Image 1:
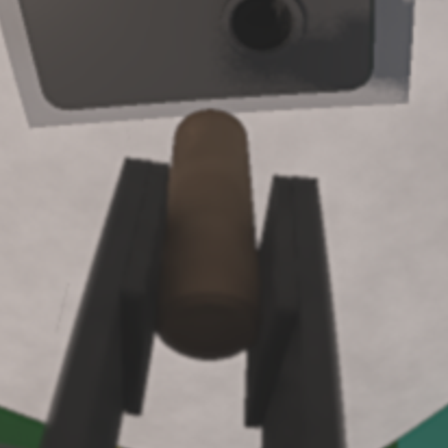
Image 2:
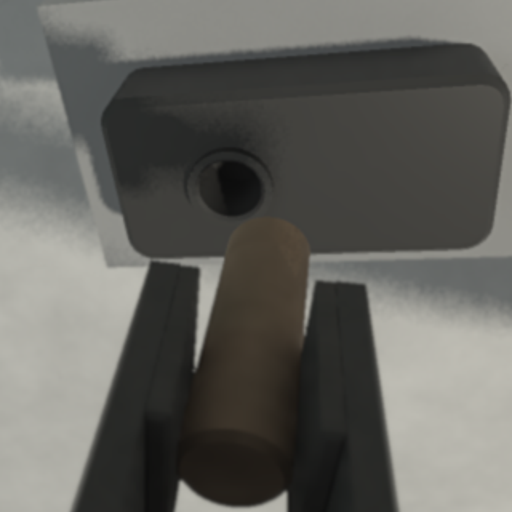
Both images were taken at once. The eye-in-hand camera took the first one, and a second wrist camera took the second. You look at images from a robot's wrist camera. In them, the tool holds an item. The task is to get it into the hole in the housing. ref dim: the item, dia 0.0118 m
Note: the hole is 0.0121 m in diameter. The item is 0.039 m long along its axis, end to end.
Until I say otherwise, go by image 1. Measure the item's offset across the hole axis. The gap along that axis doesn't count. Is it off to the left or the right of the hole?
left

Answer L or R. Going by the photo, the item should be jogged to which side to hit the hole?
R

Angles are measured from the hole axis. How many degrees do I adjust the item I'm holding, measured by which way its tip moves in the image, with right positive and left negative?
2°

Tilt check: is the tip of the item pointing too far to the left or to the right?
left

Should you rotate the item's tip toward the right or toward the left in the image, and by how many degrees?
Toward the right, 2°

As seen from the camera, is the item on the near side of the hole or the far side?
far

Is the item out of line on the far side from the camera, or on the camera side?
On the far side from the camera, 7.3 mm.
